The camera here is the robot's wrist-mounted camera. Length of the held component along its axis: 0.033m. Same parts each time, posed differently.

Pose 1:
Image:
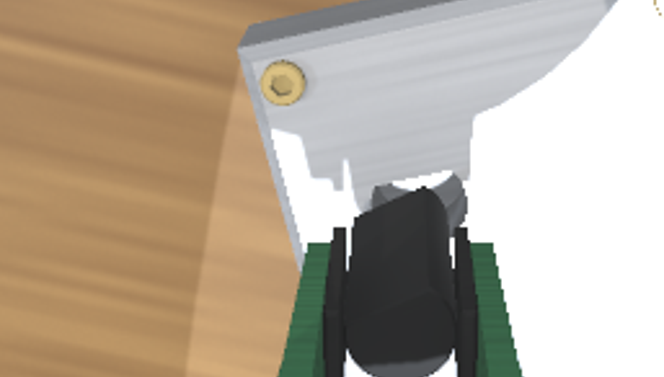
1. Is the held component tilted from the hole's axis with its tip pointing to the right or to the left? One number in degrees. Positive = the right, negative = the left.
-2
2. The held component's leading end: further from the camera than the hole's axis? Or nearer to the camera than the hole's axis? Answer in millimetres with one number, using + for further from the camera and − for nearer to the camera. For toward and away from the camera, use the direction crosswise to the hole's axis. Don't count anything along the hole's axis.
0
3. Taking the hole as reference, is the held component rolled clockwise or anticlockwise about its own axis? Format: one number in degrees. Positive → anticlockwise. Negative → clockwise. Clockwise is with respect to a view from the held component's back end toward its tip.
13
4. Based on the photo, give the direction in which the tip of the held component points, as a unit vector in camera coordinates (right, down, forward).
[0.00, -0.32, 0.95]

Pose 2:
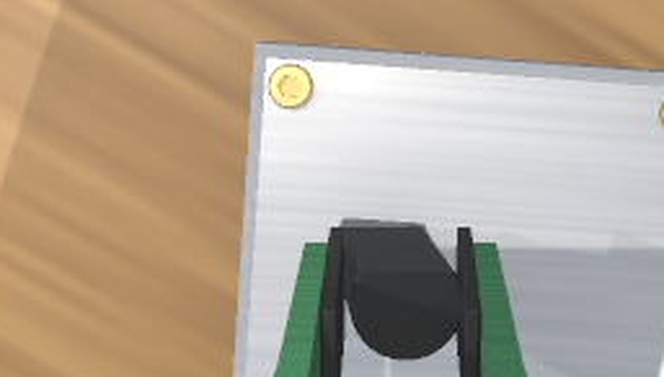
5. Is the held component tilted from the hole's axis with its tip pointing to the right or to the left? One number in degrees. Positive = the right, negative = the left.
-5
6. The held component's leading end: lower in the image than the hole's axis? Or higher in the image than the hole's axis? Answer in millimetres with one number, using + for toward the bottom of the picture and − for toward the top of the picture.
0
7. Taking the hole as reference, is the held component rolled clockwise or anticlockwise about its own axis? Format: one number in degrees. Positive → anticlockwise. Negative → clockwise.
4
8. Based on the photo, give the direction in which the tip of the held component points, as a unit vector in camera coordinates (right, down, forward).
[-0.10, -0.09, 0.99]

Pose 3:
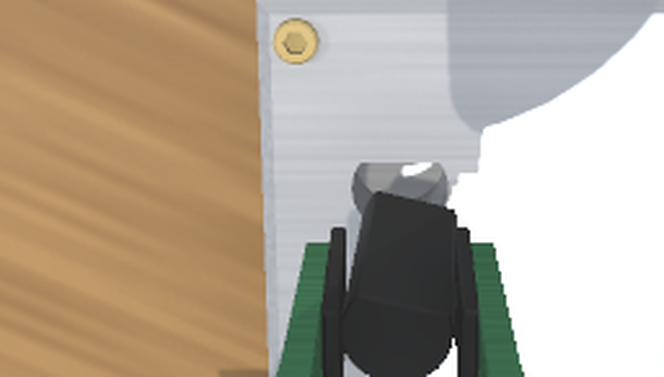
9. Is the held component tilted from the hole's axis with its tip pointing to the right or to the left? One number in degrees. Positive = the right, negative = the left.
3
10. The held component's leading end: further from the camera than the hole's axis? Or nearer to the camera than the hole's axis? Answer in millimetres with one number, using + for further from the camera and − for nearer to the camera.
2
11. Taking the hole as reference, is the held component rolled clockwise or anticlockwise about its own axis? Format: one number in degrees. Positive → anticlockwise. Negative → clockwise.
-13
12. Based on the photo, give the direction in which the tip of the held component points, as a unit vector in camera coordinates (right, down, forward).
[0.05, -0.32, 0.95]

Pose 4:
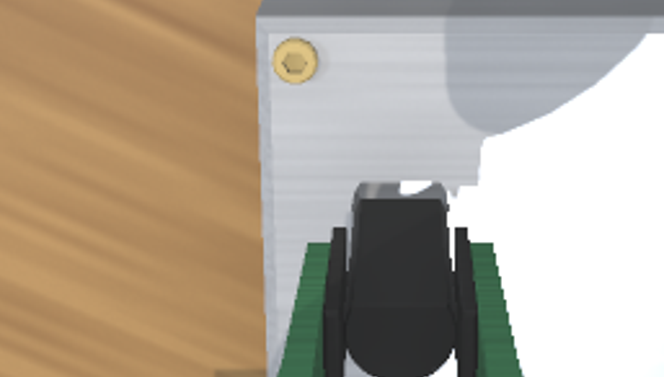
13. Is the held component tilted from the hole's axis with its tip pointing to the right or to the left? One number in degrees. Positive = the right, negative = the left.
0
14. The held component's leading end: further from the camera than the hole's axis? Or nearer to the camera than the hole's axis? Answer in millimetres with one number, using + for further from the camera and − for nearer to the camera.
0
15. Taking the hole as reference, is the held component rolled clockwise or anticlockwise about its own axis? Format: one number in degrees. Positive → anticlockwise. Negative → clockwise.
0
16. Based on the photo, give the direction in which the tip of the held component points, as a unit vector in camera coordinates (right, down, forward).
[0.00, -0.32, 0.95]
